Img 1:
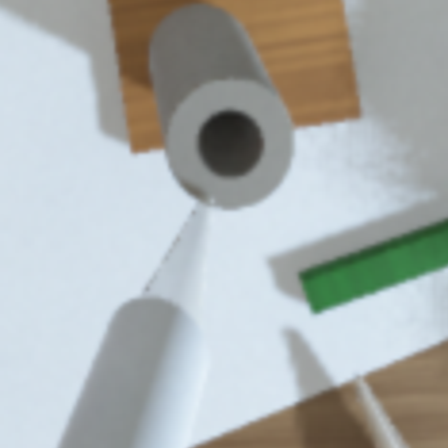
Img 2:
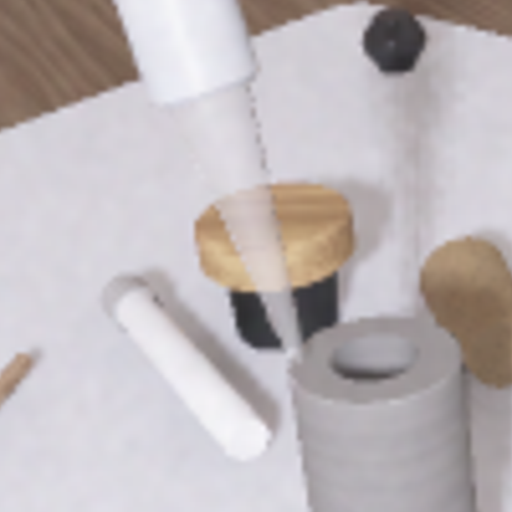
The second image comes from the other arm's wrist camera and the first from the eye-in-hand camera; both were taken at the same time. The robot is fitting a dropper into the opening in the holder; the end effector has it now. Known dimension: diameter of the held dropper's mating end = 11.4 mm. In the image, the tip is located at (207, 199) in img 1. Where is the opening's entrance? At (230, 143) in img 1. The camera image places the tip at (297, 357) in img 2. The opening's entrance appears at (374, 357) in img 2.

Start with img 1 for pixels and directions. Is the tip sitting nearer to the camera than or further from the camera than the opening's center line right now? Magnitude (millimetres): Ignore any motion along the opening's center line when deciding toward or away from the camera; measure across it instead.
8.1 mm further
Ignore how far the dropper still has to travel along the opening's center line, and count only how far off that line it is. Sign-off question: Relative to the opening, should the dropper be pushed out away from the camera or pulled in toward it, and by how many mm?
In toward the camera, 8.1 mm
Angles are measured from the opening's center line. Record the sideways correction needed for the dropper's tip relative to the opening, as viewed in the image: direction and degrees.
Left, 19°
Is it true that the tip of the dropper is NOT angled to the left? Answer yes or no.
yes
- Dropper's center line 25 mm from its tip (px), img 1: (178, 286)
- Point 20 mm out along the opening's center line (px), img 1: (247, 193)
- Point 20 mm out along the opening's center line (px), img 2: (358, 226)
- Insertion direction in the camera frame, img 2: [0.13, 0.87, 0.47]
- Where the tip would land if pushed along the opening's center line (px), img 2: (298, 360)
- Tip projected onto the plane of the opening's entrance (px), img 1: (207, 198)
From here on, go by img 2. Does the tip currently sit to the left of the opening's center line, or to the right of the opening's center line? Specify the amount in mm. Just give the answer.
10.5 mm left
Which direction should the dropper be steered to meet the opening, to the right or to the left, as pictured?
It should be steered to the right.
